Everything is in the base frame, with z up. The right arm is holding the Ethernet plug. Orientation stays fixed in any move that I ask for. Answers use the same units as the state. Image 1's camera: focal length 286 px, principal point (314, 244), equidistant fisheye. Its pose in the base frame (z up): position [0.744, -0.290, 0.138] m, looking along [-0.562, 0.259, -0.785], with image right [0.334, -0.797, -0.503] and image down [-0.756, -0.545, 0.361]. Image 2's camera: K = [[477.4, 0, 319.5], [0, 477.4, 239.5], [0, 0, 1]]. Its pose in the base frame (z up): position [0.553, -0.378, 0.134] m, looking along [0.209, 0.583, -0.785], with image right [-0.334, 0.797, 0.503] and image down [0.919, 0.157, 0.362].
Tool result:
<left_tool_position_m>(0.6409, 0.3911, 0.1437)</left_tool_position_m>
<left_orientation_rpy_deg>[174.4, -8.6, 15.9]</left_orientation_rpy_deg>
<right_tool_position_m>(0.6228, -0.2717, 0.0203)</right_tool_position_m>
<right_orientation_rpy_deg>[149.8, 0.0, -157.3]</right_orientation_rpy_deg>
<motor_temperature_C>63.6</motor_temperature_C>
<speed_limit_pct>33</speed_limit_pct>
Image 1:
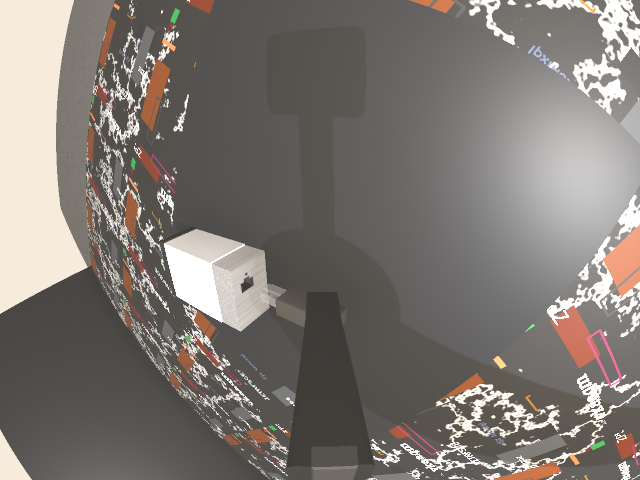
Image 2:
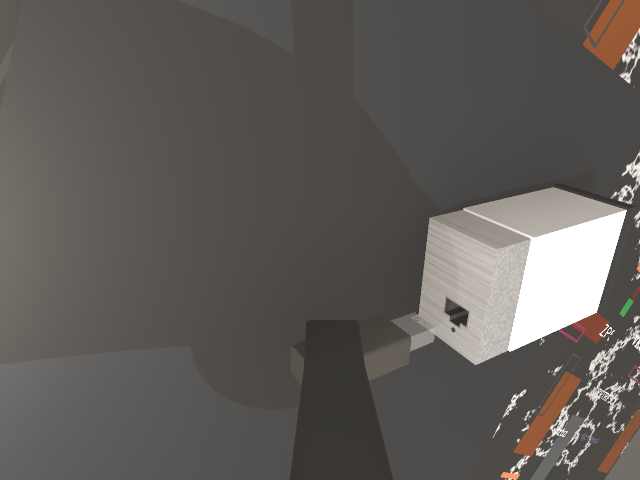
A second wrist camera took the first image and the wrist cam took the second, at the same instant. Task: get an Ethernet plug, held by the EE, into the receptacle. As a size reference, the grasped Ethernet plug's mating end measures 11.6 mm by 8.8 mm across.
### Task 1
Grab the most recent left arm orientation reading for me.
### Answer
[174.4, -8.6, 15.9]
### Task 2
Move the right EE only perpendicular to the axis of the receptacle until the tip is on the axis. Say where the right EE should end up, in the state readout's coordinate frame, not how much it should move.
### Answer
(0.6221, -0.2720, 0.0196)
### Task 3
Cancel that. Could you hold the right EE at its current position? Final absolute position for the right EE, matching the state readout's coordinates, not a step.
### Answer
(0.6228, -0.2717, 0.0203)
